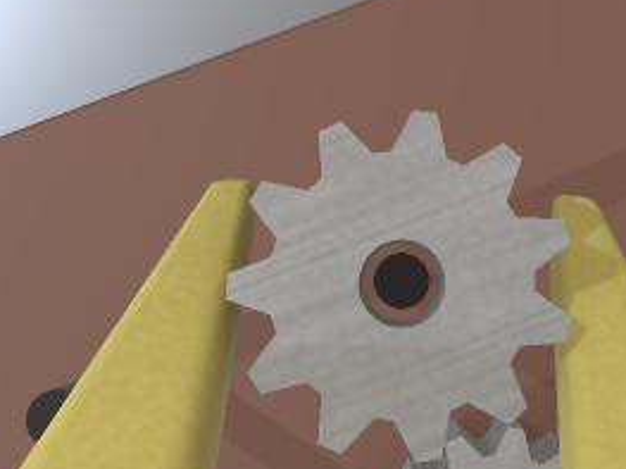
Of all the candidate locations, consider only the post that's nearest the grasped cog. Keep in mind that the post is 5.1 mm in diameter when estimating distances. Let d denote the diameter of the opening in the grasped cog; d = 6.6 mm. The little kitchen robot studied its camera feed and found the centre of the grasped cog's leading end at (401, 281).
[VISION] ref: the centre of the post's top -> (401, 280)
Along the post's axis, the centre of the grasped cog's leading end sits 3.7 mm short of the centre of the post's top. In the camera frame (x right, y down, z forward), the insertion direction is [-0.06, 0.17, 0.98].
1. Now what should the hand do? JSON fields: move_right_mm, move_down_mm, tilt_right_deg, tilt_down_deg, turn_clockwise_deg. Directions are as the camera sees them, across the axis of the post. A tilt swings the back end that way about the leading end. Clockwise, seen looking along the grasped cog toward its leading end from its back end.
{"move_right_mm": 0.0, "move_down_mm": 0.0, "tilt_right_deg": 0, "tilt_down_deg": 0, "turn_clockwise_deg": 0}
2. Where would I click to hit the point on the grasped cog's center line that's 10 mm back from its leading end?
(401, 282)
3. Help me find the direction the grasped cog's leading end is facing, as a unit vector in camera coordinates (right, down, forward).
[-0.06, 0.17, 0.98]
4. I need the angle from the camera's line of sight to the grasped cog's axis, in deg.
0
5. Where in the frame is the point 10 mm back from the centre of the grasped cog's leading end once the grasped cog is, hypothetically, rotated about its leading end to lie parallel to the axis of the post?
(401, 282)
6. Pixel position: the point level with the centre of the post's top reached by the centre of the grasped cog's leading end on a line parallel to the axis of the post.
(401, 281)
